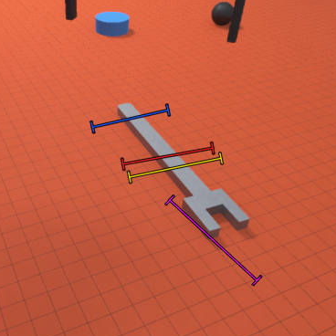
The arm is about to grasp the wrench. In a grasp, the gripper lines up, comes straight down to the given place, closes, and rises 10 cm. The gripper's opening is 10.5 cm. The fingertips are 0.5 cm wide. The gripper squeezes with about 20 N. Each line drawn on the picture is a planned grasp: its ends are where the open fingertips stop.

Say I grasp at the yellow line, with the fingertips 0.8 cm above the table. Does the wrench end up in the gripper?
Yes
